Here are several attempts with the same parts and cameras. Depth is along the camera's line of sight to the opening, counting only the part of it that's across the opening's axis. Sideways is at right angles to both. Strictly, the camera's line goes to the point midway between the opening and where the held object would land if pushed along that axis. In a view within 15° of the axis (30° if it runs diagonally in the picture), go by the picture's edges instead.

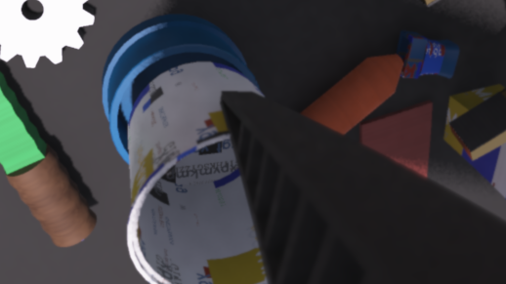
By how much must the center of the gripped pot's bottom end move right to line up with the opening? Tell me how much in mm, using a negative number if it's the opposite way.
-2.1
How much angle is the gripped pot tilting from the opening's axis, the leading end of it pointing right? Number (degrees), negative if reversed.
0
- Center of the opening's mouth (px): (188, 119)
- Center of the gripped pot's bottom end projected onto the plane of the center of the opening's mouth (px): (194, 119)

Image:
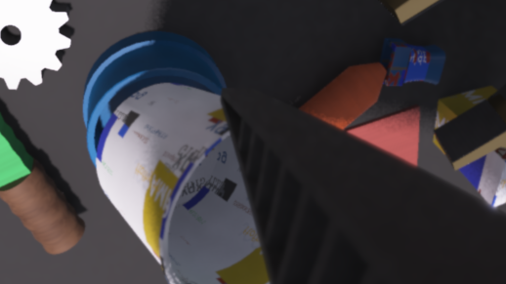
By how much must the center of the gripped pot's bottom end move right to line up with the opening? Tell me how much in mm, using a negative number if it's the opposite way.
1.3
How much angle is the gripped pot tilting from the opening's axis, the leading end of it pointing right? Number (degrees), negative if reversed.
-23
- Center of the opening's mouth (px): (163, 138)
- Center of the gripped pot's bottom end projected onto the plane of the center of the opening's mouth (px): (158, 134)

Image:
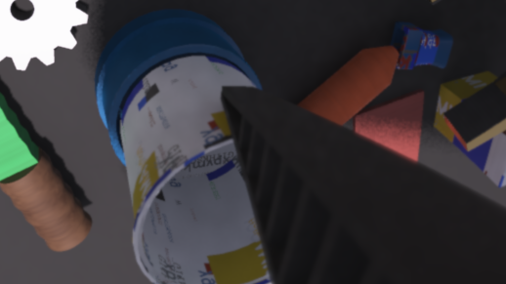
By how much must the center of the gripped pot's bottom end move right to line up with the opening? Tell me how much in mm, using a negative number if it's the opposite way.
-0.3
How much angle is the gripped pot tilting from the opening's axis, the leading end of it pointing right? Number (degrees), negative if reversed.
0
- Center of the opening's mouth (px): (189, 120)
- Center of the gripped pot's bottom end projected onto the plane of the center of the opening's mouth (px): (190, 120)

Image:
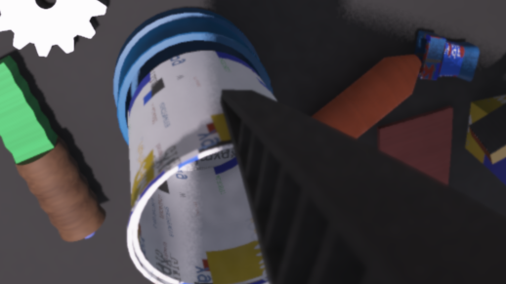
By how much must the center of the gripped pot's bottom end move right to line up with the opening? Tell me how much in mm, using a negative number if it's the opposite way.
-0.2
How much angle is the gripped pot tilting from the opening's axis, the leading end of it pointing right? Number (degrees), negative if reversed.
-1
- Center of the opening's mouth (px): (196, 110)
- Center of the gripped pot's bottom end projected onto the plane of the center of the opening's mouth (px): (197, 109)

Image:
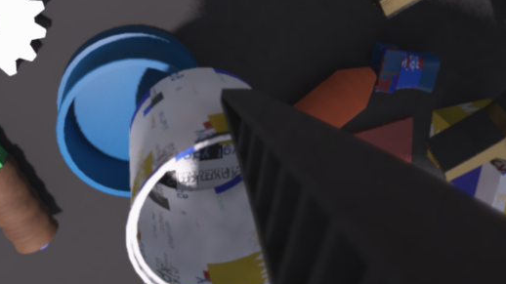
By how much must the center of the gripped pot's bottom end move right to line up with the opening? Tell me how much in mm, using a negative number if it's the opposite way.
-22.5
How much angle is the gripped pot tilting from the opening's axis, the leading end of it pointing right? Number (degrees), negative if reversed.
-2
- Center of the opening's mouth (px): (135, 133)
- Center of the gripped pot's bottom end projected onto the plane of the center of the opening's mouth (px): (197, 128)

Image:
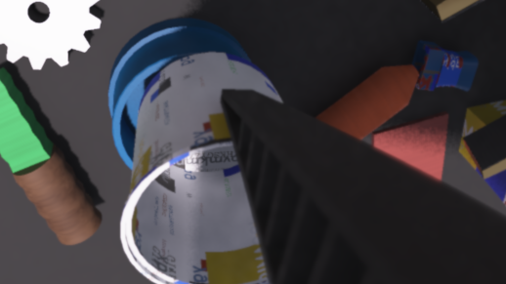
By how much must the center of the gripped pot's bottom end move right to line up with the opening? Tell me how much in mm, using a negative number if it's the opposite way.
-7.1
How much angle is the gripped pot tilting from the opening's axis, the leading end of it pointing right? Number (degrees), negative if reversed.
3
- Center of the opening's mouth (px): (191, 127)
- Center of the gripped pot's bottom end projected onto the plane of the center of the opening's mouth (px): (207, 112)

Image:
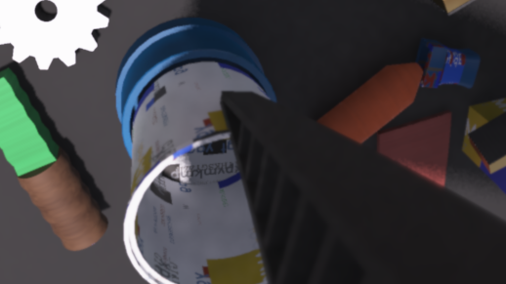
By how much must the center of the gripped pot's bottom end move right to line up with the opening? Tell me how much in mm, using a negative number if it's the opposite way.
0.0
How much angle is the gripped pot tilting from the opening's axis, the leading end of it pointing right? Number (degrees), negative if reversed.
0
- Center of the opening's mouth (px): (202, 125)
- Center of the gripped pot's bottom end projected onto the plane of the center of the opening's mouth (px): (202, 125)

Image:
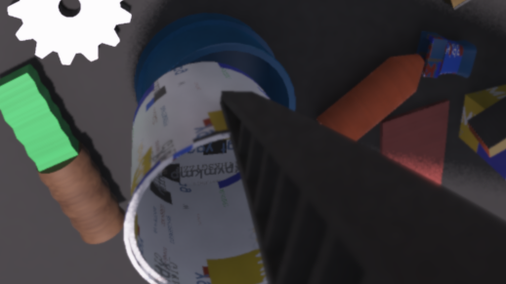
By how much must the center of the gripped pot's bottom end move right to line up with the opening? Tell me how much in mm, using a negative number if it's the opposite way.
9.0
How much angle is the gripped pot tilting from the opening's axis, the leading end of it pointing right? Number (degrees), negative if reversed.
2
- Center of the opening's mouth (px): (224, 116)
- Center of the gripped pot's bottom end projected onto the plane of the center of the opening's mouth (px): (198, 118)
